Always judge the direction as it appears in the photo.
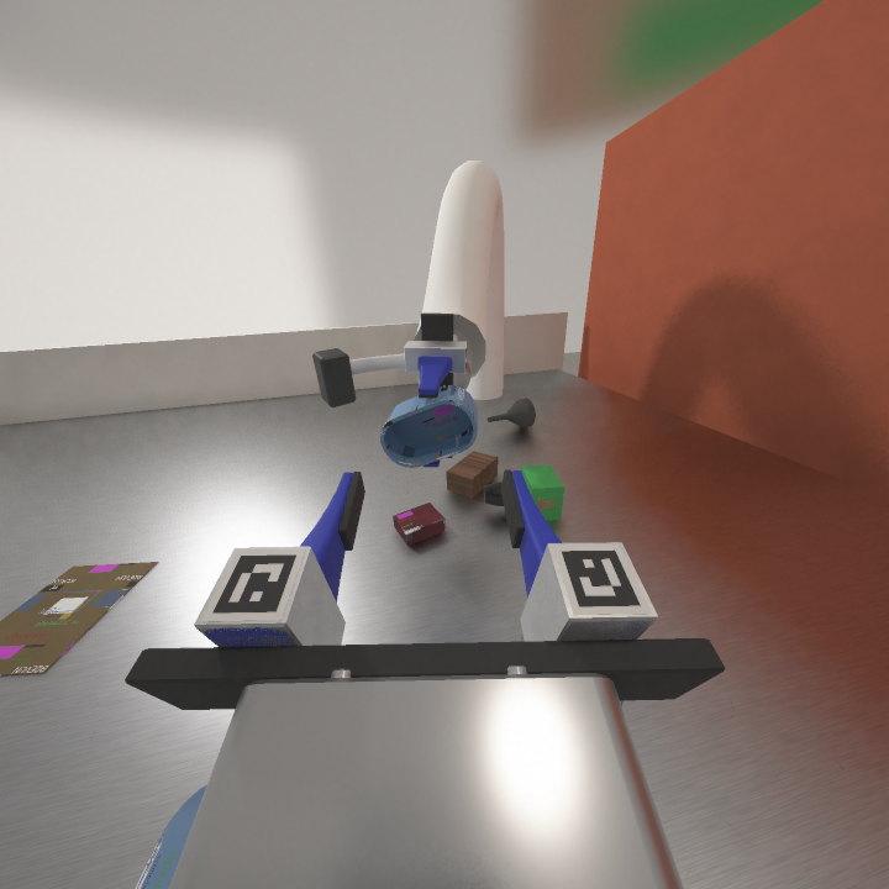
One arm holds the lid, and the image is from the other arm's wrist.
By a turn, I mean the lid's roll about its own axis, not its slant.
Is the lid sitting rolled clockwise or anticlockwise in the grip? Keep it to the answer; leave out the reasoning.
Anticlockwise

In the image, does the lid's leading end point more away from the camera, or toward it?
Toward

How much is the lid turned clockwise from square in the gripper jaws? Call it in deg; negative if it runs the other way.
-24
